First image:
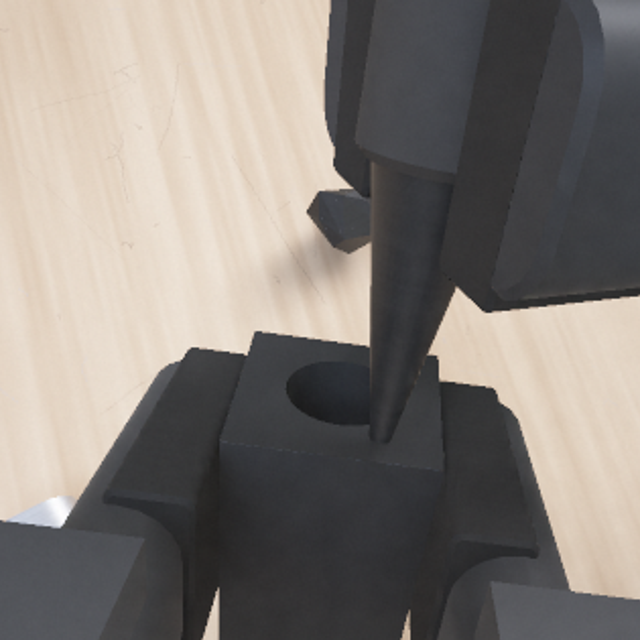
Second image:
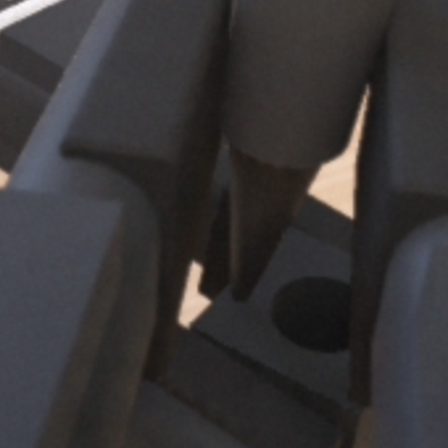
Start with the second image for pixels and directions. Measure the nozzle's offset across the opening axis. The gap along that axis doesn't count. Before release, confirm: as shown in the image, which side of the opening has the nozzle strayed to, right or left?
Left

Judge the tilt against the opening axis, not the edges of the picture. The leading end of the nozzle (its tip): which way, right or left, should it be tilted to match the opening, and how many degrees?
Right, 6°

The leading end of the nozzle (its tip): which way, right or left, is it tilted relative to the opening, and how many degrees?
Left, 6°

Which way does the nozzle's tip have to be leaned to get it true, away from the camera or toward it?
Toward

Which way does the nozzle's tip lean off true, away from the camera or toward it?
Away

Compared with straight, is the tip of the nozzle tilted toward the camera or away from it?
The tip is tilted 5° away from the camera.
